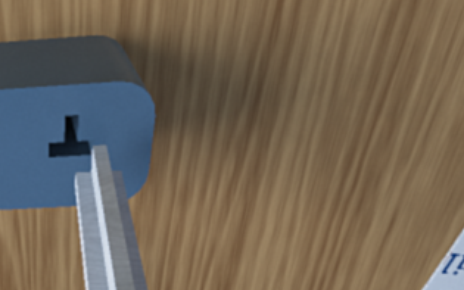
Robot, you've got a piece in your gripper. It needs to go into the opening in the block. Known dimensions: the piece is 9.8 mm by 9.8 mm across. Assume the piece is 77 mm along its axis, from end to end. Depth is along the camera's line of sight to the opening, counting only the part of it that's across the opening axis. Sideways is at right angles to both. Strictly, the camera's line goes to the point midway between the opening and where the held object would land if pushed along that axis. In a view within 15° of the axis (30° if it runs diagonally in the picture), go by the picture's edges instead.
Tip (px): (98, 164)
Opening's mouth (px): (71, 136)
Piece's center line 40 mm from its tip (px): (117, 280)
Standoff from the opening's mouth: 0.9 cm
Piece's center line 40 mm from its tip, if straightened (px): (132, 272)
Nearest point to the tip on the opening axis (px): (75, 153)
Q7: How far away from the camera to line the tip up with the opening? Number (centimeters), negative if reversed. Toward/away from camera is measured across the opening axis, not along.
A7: -0.4
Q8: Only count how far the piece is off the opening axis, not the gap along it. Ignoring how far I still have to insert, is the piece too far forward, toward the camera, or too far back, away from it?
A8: It's too far back.
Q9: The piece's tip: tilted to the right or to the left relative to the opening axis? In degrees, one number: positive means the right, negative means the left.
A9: 4
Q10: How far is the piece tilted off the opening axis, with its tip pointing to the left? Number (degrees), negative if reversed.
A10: -4
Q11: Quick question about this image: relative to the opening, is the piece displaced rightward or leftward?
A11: It's displaced rightward.
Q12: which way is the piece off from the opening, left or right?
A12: right
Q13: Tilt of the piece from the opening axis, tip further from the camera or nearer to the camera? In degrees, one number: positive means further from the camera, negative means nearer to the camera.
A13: -1
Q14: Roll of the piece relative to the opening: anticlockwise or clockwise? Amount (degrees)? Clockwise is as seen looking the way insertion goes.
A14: Anticlockwise, 1 degree
